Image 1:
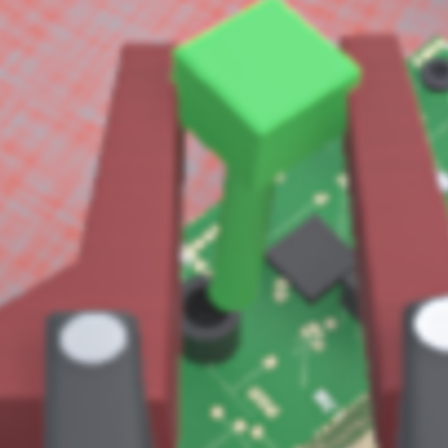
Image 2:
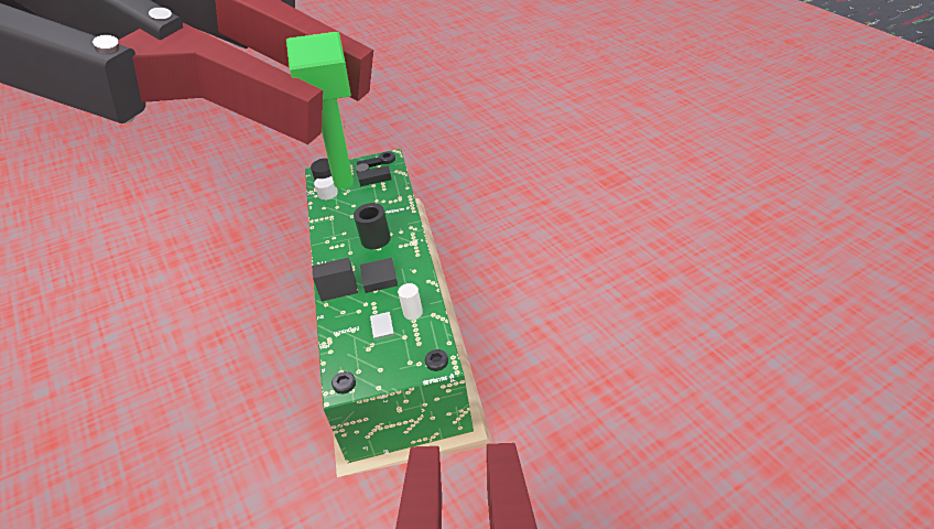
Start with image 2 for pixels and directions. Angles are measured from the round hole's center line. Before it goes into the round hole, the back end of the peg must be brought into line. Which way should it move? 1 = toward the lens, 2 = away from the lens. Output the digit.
2
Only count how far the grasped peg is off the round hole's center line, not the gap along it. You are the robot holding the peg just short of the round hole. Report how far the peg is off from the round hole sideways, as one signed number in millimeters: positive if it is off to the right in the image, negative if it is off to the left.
-4.5 mm
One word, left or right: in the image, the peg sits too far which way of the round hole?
left
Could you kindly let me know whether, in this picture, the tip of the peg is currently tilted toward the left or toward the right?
The tip is tilted toward the left.
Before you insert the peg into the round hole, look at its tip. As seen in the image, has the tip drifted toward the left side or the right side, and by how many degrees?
The left side, 3 degrees
